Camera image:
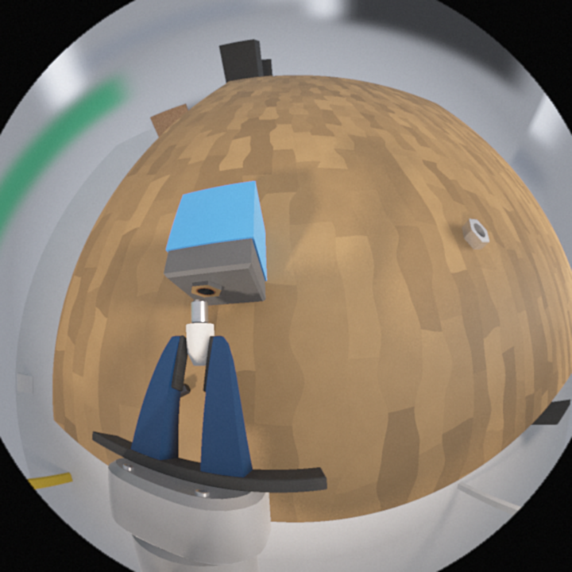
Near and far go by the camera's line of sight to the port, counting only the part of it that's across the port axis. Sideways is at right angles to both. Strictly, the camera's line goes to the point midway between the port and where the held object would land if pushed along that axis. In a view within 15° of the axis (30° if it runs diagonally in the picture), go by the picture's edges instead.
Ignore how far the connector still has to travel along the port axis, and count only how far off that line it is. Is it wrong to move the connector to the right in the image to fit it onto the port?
No
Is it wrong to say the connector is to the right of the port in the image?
Yes
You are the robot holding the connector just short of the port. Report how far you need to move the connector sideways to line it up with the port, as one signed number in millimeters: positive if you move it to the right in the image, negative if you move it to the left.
+3.4 mm
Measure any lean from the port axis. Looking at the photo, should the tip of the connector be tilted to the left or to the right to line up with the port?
To the right.
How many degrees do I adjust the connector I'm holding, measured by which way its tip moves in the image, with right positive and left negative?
5°
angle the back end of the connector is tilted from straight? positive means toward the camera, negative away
-6°
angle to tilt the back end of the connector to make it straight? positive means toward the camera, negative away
+6°
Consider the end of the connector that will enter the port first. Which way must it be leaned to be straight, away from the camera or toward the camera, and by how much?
Away from the camera, 6°
